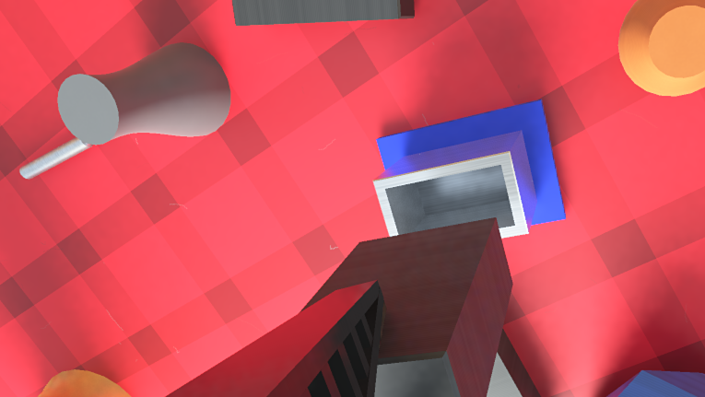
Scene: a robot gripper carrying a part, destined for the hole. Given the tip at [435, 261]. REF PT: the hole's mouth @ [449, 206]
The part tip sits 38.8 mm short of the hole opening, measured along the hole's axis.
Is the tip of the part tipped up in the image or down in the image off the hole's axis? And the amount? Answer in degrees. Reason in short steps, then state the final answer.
Tip at [435, 261]
30 mm back along its center line: [405, 317]
If it were straight, that would be at [404, 311]
The difference has a component of 5.8 px down in the image
At about 3.99 px/mm, that's 5.8 / 3.99 = 1.5 mm
Its rear end leans asin(1.5 / 30) = 3° that way, so its tip points up in the image
So: 3° up

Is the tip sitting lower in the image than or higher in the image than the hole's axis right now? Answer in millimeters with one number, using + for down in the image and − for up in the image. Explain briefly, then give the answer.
Tip at [435, 261], hole at [449, 206]
Gap along the axis ≈ 38.8 mm
Pushed straight in, it lands at [463, 216]
Its miss has a component of 8.7 px down in the image
Scale that way ≈ 2.9 px/mm
Offset = 8.7 / 2.9 = 3.0 mm
So: 3.0
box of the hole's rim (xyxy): [384, 164, 515, 245]
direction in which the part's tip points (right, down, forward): [0.22, -0.38, 0.90]
